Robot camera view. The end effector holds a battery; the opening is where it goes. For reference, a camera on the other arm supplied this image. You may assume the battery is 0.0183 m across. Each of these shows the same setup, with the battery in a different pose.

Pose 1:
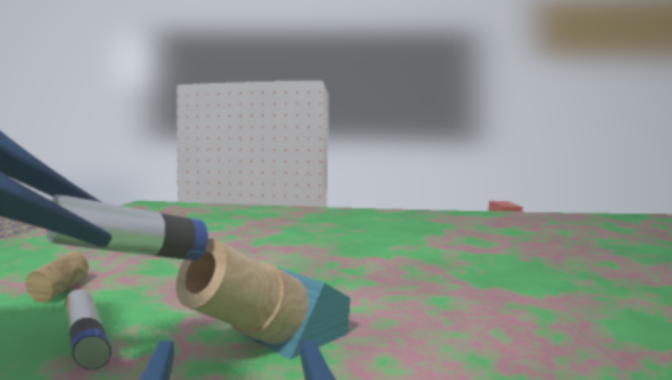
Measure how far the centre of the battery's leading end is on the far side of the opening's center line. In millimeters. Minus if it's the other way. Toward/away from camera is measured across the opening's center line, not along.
6

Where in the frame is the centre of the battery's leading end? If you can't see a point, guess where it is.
x=196, y=240

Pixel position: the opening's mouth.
x=199, y=272

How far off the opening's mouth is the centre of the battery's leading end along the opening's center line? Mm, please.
5 mm

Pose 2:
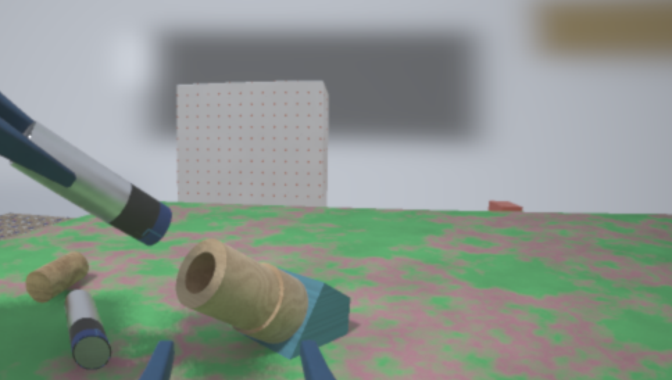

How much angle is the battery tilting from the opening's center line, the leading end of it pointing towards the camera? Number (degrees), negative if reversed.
-1

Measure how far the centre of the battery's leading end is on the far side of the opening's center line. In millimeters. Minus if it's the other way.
5

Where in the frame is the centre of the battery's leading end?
x=157, y=226

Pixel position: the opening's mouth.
x=199, y=272

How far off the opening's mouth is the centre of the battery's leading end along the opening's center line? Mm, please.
26 mm

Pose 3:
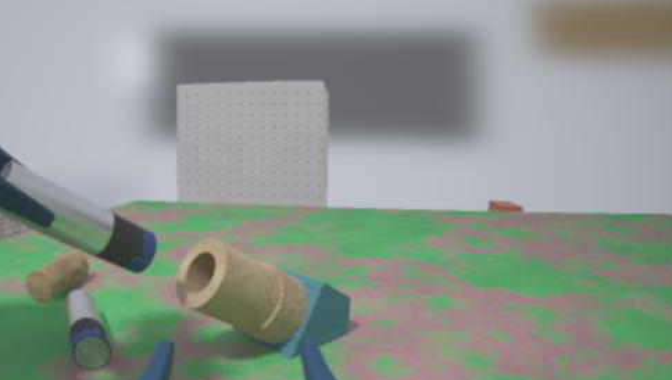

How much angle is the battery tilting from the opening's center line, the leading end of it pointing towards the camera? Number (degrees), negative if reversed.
-4

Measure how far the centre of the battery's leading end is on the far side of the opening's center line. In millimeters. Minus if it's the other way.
4

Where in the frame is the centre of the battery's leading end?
x=143, y=252

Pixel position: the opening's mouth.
x=199, y=272

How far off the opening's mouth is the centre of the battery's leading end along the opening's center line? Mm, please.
27 mm

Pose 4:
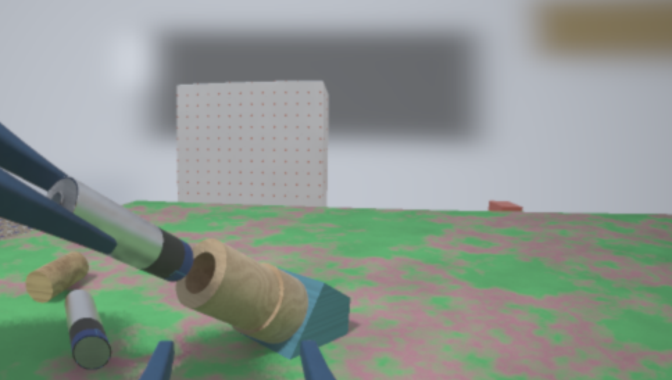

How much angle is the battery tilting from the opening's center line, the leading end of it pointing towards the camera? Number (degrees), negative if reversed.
-18

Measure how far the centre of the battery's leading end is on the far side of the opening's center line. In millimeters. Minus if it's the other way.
2

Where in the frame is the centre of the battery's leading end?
x=175, y=261

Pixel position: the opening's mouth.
x=199, y=272

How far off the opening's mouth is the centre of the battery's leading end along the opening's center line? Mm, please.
12 mm

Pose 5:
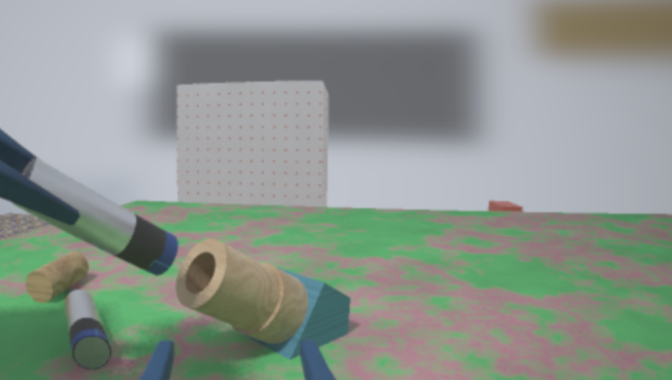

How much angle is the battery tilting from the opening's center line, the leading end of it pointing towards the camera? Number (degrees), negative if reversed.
0

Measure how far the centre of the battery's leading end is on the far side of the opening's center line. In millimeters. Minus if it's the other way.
0

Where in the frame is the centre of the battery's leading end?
x=164, y=255

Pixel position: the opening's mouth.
x=199, y=272

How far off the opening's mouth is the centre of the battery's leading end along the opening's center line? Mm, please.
20 mm

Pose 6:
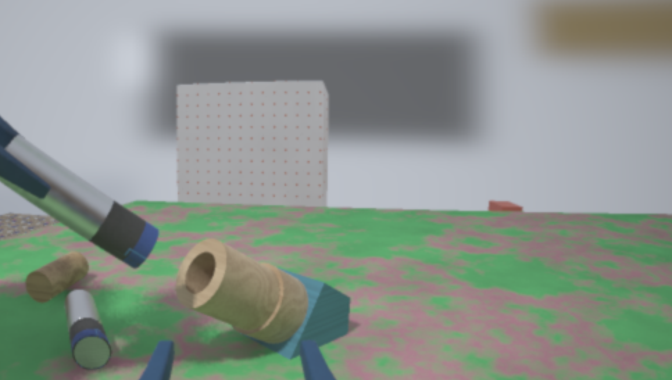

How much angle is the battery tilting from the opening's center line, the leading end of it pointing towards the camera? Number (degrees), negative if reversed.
13

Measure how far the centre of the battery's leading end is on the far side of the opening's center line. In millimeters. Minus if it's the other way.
-3

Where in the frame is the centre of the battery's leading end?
x=146, y=249

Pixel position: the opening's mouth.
x=199, y=272

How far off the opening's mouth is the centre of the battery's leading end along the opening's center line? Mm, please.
30 mm

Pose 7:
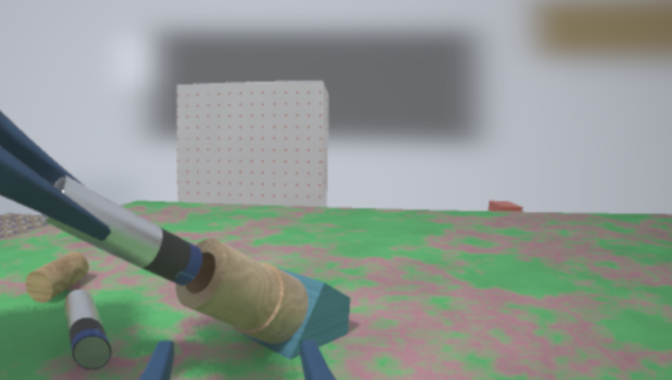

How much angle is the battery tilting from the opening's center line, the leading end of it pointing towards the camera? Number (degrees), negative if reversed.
0

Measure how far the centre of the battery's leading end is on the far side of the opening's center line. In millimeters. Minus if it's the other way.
0

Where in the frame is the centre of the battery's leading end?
x=188, y=265

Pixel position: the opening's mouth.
x=199, y=272

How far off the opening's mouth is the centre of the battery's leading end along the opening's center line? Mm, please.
7 mm

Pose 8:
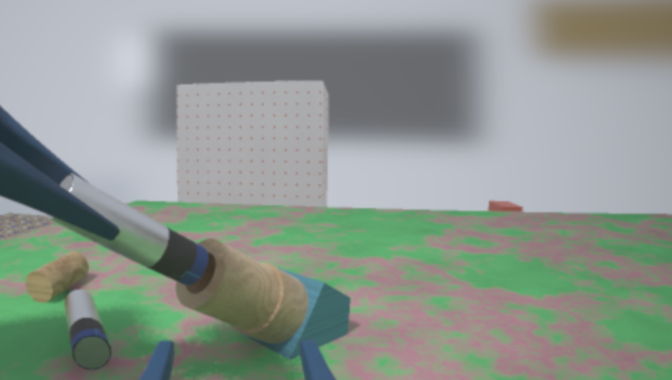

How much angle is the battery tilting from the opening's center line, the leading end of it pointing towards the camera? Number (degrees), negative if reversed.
0

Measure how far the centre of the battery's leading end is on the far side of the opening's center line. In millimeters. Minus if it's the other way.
-1

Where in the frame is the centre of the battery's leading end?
x=193, y=265

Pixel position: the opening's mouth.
x=199, y=272

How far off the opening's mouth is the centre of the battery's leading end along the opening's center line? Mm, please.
5 mm
